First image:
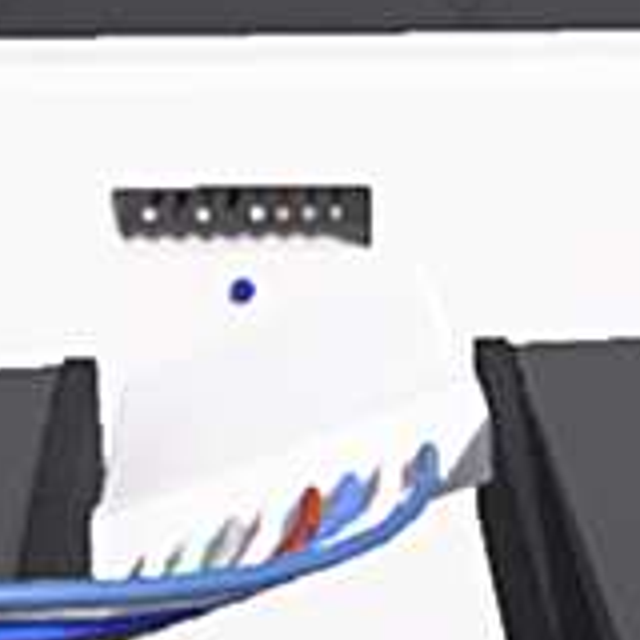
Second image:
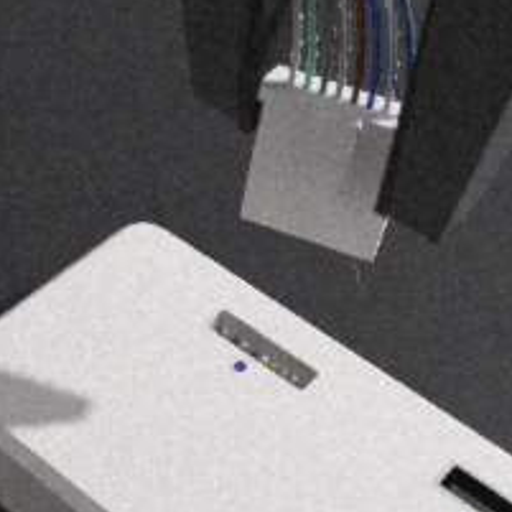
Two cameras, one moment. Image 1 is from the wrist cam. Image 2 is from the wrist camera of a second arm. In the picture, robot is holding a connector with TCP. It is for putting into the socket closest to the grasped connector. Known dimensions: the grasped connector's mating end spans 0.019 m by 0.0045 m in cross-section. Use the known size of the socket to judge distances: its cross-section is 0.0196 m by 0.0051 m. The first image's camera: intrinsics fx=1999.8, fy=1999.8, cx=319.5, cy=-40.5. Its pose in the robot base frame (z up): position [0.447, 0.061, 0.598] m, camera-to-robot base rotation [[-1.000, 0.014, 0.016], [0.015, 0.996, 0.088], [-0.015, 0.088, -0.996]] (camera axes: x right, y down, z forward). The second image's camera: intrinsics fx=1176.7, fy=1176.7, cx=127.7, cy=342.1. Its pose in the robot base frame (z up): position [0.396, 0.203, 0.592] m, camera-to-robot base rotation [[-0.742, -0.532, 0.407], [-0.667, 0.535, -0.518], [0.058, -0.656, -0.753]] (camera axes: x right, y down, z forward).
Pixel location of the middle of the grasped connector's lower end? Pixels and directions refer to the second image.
(309, 230)
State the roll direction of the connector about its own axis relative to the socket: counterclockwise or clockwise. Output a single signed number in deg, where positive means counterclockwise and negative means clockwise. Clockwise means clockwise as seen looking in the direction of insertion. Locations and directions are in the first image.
20
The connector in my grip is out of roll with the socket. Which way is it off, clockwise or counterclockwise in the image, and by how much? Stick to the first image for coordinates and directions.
Counterclockwise, by 20°.
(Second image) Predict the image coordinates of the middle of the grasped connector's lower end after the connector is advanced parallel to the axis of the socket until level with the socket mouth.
(275, 369)
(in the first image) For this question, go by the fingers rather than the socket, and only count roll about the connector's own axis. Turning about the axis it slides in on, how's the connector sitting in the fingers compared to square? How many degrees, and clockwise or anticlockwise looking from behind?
19 degrees anticlockwise
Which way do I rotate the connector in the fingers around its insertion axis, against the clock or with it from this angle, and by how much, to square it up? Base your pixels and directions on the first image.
With the clock, 19°
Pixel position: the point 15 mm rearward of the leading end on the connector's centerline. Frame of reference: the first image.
(289, 444)
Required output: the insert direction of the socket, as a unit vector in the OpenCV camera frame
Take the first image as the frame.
[0.02, -0.09, 1.00]
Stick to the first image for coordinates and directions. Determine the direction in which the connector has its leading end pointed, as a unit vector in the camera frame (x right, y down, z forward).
[-0.03, -0.11, 0.99]
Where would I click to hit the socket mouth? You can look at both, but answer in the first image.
(241, 218)
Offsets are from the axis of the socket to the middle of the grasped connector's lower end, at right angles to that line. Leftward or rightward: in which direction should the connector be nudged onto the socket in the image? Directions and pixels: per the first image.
Leftward
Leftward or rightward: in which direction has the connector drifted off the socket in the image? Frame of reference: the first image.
Rightward
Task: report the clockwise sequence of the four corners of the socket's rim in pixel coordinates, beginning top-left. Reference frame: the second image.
(203, 324), (223, 307), (321, 373), (301, 391)
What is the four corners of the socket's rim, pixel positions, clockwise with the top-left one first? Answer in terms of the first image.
(108, 186), (373, 182), (374, 251), (109, 254)
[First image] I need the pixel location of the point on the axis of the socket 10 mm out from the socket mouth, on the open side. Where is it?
(233, 250)
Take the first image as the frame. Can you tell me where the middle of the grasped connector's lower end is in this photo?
(285, 355)
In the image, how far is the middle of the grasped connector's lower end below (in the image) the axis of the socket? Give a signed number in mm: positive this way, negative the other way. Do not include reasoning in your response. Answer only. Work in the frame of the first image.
2
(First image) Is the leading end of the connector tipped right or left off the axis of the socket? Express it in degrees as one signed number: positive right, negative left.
-3
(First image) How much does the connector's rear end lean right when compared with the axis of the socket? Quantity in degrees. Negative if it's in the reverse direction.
3
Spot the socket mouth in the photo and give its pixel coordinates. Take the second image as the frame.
(261, 348)
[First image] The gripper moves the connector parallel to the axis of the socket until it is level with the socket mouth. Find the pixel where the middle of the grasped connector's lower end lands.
(298, 241)
